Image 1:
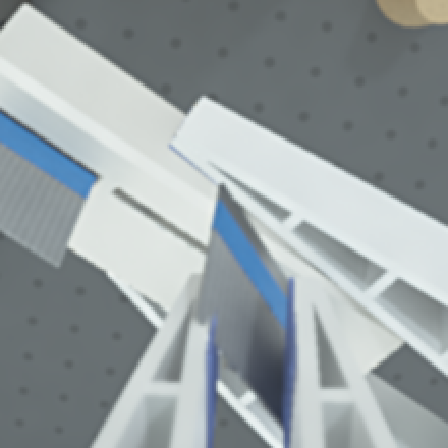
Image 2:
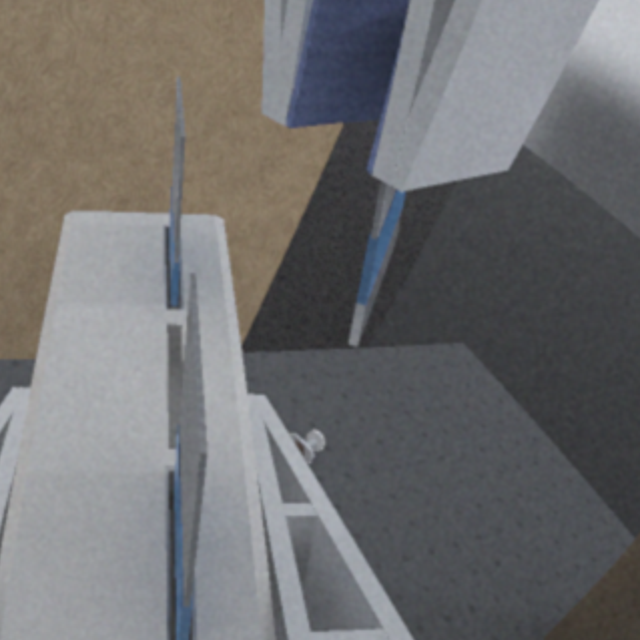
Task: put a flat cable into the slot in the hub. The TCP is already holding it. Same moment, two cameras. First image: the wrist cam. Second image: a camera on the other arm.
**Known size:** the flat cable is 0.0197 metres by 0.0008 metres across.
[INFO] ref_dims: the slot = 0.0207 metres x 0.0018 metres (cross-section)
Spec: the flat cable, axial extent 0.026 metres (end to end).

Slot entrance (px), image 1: (168, 227)
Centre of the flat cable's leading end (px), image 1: (258, 239)
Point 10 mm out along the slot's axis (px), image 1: (157, 266)
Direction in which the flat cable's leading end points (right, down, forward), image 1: [0.07, -0.52, 0.85]
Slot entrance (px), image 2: (176, 379)
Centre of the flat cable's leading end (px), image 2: (375, 286)
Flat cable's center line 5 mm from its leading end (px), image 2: (384, 238)
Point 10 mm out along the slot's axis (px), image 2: (181, 300)
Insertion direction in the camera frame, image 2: [-0.02, 0.85, 0.52]
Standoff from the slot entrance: 15.9 mm
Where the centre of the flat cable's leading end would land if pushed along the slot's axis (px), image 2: (346, 417)
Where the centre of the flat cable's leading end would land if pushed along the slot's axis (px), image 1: (265, 175)
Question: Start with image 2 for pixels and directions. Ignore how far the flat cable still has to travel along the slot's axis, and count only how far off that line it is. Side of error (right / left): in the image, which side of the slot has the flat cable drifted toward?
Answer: Right
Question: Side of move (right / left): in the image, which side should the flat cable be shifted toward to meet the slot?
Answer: Left
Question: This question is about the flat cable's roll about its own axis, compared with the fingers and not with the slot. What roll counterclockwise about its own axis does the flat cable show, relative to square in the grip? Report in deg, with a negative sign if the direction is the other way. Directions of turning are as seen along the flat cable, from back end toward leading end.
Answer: 30.8
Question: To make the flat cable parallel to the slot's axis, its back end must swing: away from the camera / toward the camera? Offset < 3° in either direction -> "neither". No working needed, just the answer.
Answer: neither
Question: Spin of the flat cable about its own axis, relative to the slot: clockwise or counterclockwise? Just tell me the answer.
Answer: Clockwise
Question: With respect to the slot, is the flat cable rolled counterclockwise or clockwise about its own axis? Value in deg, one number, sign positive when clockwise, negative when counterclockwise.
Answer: 23.4
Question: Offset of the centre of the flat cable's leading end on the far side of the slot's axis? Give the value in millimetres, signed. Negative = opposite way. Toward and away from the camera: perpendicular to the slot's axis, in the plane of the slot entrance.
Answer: -2.5
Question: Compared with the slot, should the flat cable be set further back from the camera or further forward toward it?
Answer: Further back
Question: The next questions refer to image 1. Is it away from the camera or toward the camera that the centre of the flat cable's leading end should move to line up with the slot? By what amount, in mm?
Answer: Away, 12.8 mm
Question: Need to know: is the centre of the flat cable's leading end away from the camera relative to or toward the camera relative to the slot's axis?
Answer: Toward
